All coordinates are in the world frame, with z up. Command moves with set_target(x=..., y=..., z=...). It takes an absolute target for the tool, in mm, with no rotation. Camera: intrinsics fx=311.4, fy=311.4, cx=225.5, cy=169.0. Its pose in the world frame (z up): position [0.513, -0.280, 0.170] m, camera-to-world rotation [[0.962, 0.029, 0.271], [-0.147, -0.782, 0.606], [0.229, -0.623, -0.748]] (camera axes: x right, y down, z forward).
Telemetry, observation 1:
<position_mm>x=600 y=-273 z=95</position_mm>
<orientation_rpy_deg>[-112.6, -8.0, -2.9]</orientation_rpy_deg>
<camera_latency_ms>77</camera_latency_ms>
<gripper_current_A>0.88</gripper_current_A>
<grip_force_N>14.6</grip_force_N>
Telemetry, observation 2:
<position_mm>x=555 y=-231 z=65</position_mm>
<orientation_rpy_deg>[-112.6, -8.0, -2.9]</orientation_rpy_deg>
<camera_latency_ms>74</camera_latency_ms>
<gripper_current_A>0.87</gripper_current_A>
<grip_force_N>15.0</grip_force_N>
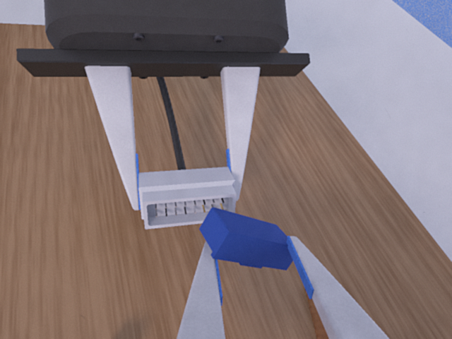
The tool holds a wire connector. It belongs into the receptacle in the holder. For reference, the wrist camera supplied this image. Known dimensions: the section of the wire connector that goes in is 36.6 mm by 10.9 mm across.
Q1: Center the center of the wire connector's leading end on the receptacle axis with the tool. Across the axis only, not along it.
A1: set_target(x=537, y=-232, z=63)
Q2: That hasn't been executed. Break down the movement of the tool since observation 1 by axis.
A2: x=-45 y=42 z=-30
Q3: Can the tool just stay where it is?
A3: set_target(x=555, y=-231, z=65)
